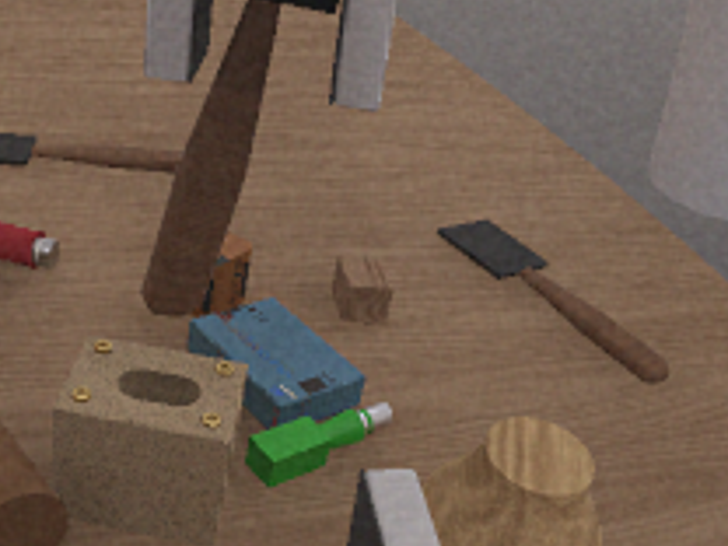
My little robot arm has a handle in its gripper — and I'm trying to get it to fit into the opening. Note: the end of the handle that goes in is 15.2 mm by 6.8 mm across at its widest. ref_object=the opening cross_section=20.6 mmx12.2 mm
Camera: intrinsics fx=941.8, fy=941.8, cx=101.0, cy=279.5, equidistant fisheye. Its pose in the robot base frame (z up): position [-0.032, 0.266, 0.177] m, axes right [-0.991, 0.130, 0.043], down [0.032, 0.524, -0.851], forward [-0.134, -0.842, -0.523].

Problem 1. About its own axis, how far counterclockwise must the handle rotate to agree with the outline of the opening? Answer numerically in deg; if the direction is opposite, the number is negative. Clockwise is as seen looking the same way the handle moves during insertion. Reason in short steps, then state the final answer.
Across its leading end, its midline runs from (148, 309) to (185, 312)
Matched to the opening, that would run from (148, 304) to (186, 317)
So it's rolled about 26° counterclockwise
So: -26
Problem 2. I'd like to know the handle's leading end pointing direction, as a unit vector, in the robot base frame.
[0.17, -0.06, -0.98]
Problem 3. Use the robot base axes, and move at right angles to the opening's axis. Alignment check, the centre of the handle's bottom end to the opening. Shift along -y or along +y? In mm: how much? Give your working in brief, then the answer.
Move right ≈ -0.2 mm, along [-0.97, 0.24, 0.00]
Move to the far side ≈ -1.8 mm, along [-0.24, -0.97, 0.00]
y: -0.2 × 0.24 + -1.8 × -0.97 = 1.7 mm
So: 1.7 mm +y
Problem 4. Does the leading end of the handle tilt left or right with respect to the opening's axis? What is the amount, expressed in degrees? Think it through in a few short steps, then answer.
Leading end at (167, 310)
50 mm back along its center line: (229, 116)
If it were straight, that would be at (186, 107)
The difference has a component of 43.8 px right
At about 4.85 px/mm, that's 43.8 / 4.85 = 9.0 mm
Its back end leans asin(9.0 / 50) = 10° that way, so its leading end points left
So: 10 degrees left
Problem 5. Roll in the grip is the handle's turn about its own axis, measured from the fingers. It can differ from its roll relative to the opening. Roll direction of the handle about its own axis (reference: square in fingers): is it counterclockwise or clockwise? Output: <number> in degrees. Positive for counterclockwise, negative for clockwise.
26
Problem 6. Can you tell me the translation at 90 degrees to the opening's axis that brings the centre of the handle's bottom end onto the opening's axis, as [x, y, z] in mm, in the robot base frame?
[0.7, 1.7, 0.0]
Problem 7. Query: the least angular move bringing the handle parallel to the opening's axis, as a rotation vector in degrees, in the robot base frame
[3, 10, 0]
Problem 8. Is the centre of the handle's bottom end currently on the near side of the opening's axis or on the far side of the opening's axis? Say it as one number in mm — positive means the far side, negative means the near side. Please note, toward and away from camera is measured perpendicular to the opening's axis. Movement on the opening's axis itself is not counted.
1.8
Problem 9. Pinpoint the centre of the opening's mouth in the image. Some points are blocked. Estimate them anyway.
(158, 387)
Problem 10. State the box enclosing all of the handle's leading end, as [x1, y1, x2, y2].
[148, 304, 185, 316]
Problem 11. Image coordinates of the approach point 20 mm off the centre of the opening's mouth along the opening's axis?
(165, 318)
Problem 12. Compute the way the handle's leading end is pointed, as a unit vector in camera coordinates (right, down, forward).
[-0.22, 0.81, 0.54]
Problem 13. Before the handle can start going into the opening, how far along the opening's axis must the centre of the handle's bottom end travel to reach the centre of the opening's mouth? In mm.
21.1 mm
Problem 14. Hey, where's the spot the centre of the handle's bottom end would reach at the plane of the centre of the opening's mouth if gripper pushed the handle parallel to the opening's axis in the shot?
(160, 382)
